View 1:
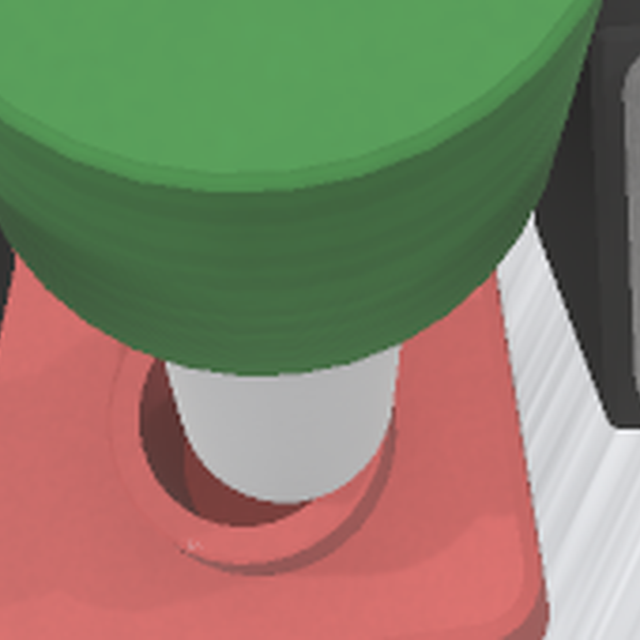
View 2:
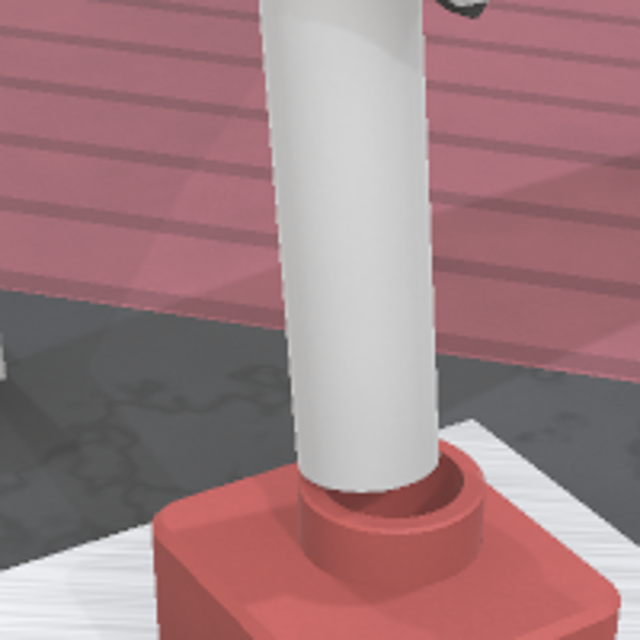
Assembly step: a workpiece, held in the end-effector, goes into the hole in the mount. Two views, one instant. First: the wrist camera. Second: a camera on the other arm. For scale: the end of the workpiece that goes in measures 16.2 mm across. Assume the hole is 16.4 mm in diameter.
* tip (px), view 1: x=285, y=389
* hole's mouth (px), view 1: x=245, y=412
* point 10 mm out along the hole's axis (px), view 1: x=225, y=387
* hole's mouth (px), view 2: x=392, y=477
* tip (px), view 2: x=368, y=458
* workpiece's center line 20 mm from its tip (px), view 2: x=358, y=294
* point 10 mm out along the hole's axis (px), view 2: x=394, y=401
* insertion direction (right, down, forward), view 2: [-0.06, 0.80, 0.60]
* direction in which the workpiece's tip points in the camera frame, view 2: [0.02, 0.85, 0.53]
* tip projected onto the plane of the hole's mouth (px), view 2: x=368, y=466
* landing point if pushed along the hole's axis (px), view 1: x=287, y=392
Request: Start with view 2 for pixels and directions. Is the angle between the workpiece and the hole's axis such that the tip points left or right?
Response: right
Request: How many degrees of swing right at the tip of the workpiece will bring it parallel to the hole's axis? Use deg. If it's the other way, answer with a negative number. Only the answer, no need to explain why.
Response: -4
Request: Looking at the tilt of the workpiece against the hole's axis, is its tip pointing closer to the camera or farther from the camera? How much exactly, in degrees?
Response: 5 degrees closer
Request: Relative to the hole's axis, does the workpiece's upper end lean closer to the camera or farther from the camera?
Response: farther
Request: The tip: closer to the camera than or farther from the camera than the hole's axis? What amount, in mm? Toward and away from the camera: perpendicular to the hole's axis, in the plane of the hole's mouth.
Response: 2.2 mm farther
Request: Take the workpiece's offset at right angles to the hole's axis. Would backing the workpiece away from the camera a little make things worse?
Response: Yes
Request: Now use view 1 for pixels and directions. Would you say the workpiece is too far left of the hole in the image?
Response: No
